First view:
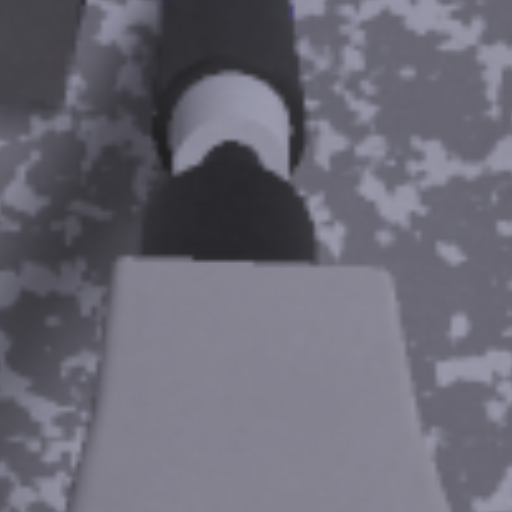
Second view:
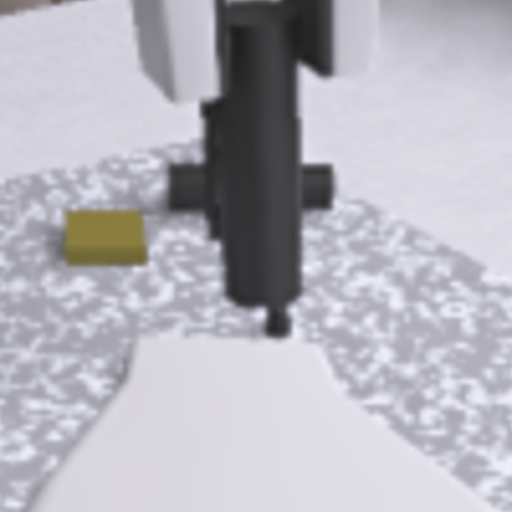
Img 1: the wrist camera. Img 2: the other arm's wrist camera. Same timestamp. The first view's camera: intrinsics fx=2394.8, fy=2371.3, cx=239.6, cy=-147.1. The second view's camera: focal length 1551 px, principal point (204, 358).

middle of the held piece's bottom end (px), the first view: (227, 239)
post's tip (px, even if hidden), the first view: (232, 200)
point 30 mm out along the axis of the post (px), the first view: (236, 328)
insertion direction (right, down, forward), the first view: [-0.01, -0.18, 0.98]
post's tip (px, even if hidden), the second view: (279, 293)
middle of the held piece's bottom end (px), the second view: (262, 292)
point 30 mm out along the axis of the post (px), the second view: (288, 145)
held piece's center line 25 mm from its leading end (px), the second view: (259, 170)
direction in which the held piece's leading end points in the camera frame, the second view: [0.04, 0.87, 0.50]
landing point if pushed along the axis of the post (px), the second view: (262, 295)
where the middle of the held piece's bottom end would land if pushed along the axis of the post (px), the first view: (227, 236)
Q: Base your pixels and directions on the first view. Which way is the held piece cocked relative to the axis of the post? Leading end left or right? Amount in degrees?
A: 1 degree right
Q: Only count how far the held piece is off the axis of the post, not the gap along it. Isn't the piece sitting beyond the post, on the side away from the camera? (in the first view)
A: Yes
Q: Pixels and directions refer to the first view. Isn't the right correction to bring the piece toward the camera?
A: Yes
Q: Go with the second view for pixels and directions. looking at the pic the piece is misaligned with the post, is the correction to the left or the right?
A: to the right
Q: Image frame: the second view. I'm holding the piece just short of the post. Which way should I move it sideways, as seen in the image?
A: Right.
